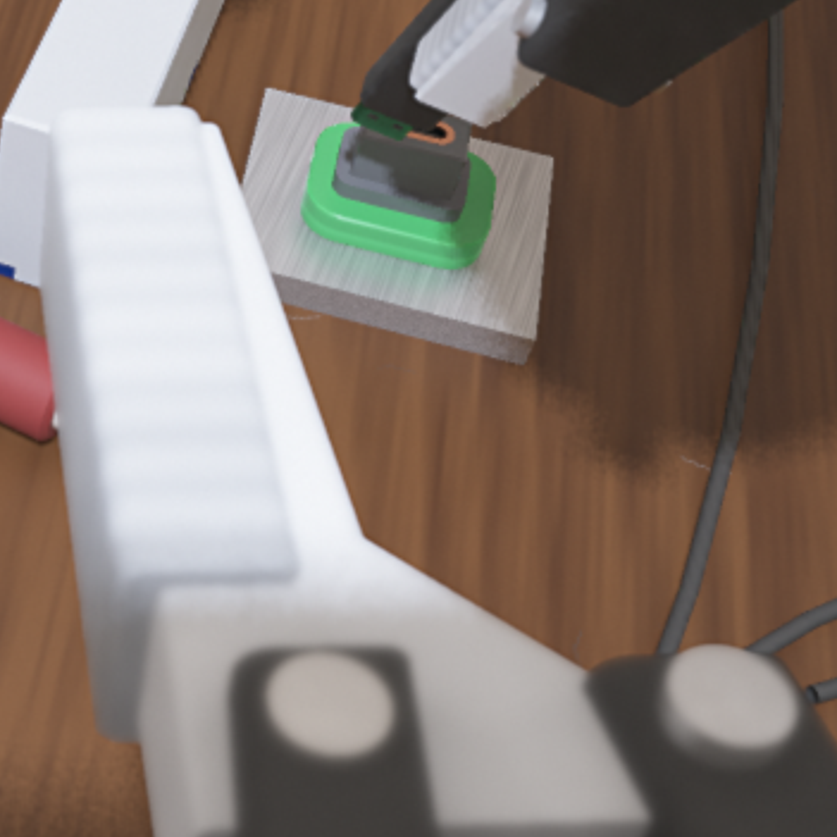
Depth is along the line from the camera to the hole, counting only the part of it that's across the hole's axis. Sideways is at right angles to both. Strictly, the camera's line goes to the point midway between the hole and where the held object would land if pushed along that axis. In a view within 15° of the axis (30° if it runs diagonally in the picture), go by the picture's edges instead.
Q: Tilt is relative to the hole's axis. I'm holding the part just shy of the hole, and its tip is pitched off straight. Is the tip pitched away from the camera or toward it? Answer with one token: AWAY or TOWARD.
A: AWAY
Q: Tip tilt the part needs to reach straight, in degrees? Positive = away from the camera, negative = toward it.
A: -15.0°
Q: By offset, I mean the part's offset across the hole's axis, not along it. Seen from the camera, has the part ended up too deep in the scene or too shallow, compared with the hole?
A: Too shallow
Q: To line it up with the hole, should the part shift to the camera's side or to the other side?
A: the other side
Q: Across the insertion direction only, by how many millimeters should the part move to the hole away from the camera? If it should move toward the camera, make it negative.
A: +11.6 mm
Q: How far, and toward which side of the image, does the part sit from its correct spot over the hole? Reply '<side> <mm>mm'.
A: left 5.4mm
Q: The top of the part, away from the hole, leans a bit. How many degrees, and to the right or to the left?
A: 14.6° to the right
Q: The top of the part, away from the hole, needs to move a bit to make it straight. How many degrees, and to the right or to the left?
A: 14.6° to the left
